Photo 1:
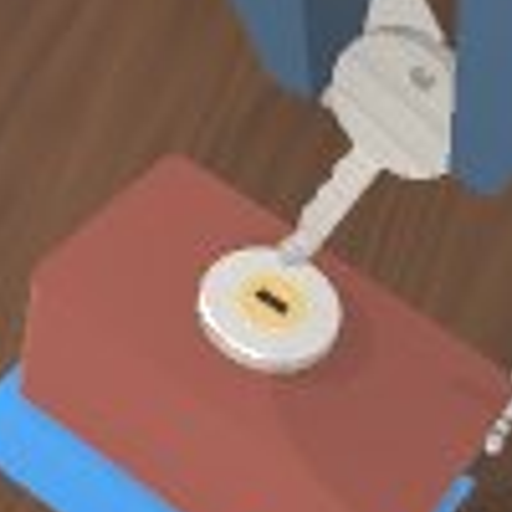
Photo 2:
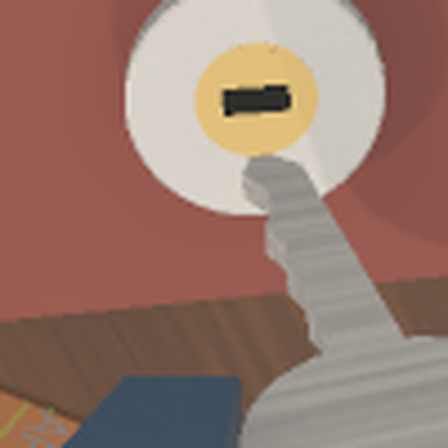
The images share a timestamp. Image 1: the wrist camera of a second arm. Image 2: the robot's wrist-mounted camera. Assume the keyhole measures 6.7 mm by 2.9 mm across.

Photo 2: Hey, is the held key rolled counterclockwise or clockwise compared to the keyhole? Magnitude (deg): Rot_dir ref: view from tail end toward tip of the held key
Clockwise, 2°

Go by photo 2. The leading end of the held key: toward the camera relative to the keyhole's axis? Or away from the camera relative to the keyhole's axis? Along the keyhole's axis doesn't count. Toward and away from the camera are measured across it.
Away

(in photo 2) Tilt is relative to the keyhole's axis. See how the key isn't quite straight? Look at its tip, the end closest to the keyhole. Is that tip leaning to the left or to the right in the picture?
Left
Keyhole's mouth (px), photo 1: (272, 301)
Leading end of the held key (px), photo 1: (286, 258)
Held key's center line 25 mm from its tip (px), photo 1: (348, 176)
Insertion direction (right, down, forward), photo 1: [-0.15, 0.56, 0.82]
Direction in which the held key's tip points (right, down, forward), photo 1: [-0.31, 0.43, 0.85]
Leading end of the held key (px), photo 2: (260, 167)
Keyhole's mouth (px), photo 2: (256, 100)
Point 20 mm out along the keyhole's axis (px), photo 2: (263, 198)
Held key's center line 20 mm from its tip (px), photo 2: (318, 276)
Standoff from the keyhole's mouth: 12.7 mm
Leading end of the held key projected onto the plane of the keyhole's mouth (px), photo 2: (256, 107)
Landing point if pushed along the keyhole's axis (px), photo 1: (269, 303)

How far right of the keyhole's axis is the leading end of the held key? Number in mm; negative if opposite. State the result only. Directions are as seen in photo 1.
-0.3
